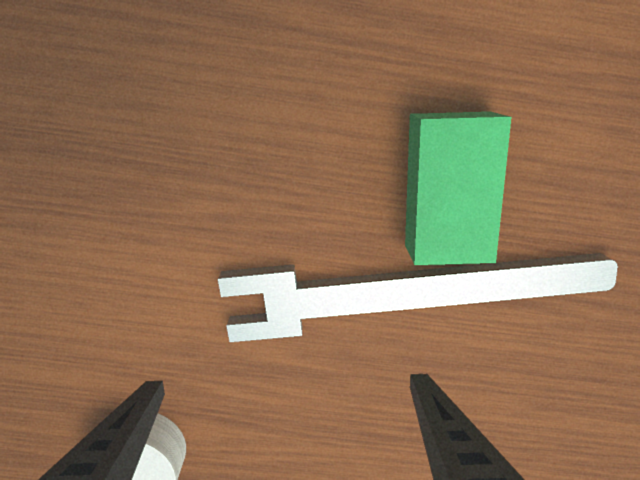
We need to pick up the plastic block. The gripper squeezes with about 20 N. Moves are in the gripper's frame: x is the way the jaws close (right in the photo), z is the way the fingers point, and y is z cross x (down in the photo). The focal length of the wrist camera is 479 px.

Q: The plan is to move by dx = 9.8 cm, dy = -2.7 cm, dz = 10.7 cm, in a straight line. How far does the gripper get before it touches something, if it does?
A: About 13.3 cm
